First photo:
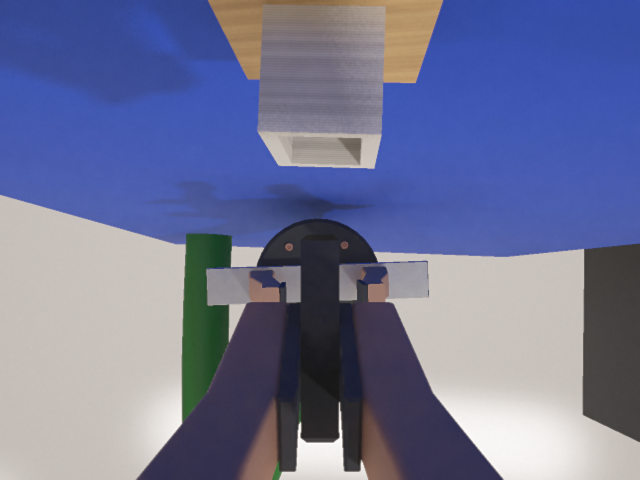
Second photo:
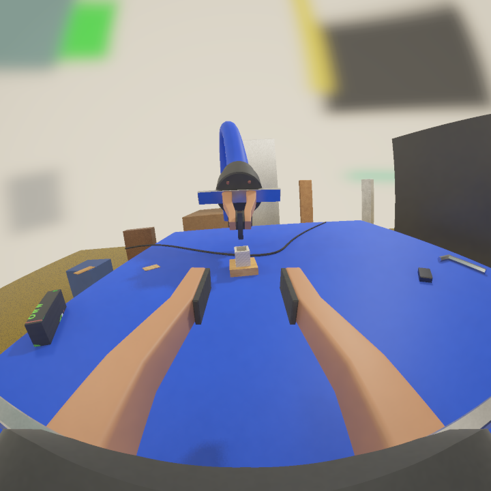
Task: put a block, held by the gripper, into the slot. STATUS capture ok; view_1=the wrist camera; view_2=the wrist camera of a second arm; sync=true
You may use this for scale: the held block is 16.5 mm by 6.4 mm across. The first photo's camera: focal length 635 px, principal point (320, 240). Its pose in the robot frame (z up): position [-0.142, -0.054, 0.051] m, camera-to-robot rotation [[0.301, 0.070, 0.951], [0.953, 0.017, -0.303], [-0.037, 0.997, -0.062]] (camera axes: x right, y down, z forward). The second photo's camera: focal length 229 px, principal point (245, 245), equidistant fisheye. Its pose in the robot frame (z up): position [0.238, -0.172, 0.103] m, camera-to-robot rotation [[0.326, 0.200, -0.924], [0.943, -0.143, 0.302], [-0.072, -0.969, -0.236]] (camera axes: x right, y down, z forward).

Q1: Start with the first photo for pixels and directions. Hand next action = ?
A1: Tilt the block's rear end 2 degrees left, pivoting on its tip. Roll it 3 degrees counterclockwise, as seen from its rear end. Shift the block 4.3 mm towards the camera. Then push it straight in.
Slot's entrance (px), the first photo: (323, 152)
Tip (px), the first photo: (320, 237)
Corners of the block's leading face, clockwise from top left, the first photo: (306, 234), (333, 234), (331, 239), (308, 239)
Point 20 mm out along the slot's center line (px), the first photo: (318, 267)
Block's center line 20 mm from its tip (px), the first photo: (320, 350)
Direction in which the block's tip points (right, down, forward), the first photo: [0.00, -1.00, 0.06]
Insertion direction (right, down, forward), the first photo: [0.04, -1.00, 0.06]
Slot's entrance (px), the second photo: (241, 248)
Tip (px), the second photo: (240, 238)
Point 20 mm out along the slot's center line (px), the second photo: (240, 233)
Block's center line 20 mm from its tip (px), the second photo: (240, 222)
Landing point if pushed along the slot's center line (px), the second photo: (241, 249)
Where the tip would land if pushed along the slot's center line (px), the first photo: (322, 157)
